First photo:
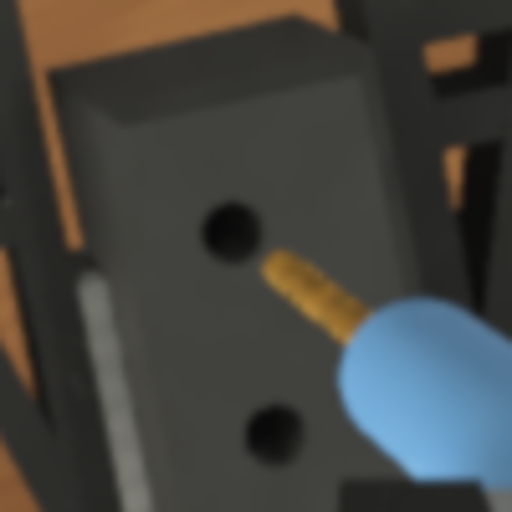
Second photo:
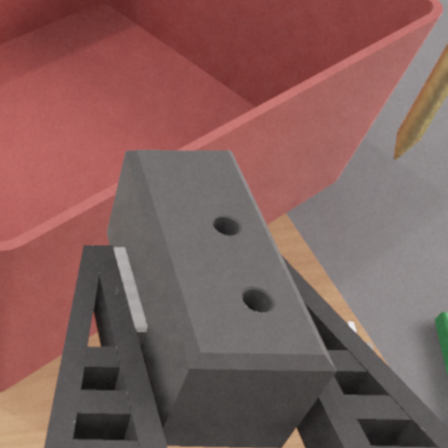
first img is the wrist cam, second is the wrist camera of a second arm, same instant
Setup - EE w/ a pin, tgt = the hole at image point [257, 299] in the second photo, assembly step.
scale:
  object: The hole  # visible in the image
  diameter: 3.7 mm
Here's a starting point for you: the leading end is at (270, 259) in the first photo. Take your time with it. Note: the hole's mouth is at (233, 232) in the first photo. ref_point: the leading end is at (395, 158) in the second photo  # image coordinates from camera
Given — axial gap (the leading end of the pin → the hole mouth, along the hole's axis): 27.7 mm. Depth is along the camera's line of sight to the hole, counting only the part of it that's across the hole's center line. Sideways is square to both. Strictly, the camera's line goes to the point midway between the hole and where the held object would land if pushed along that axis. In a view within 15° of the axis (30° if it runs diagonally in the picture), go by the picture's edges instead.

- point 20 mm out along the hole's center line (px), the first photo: (311, 294)
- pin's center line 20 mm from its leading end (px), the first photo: (369, 336)
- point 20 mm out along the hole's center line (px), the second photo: (314, 186)
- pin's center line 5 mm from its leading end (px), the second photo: (419, 117)
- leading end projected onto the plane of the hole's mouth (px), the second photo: (295, 327)
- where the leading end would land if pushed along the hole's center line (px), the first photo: (168, 178)
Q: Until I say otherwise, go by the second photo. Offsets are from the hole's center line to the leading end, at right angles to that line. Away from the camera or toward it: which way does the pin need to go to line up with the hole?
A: away
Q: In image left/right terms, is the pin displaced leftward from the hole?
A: No
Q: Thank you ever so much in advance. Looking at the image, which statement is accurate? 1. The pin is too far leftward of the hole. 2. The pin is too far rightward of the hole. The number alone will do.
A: 2
